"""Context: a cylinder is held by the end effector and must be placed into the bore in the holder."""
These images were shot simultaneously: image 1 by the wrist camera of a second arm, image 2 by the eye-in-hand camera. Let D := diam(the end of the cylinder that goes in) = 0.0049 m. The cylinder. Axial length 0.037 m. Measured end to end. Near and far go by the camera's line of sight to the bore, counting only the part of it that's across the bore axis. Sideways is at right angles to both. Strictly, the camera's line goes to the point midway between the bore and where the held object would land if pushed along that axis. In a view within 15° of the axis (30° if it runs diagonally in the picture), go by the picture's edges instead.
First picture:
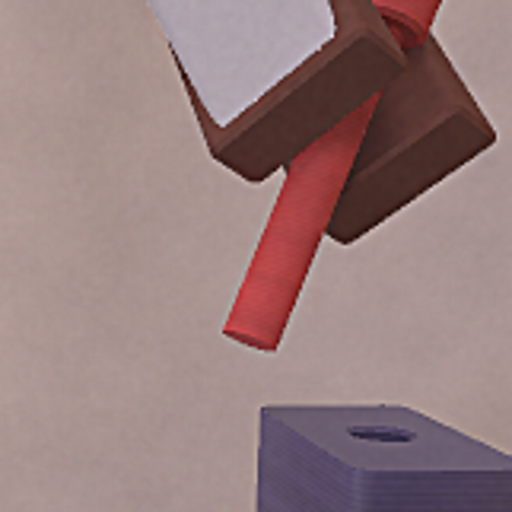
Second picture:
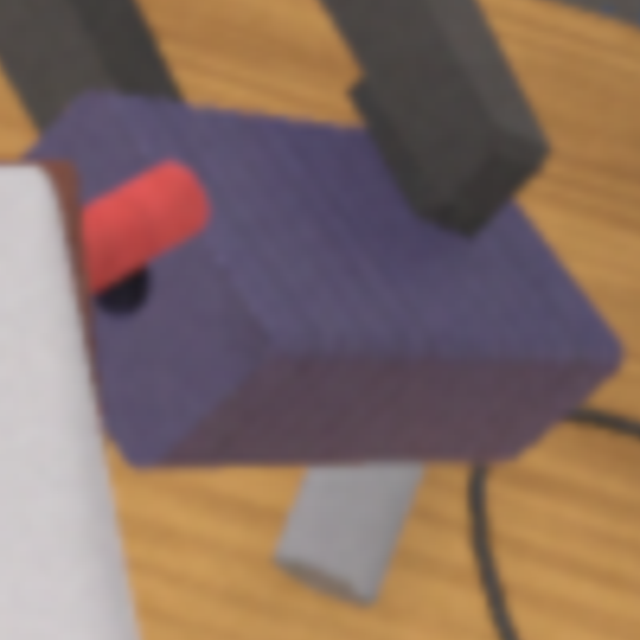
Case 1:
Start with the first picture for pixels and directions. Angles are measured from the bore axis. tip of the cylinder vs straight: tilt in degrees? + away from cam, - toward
-21°
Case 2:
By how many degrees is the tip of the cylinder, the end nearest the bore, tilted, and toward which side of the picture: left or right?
18° to the left
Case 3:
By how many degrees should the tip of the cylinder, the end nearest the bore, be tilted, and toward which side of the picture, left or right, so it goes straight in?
18° to the right
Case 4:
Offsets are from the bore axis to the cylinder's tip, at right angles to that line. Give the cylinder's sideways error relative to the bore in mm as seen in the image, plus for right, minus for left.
-11.3 mm
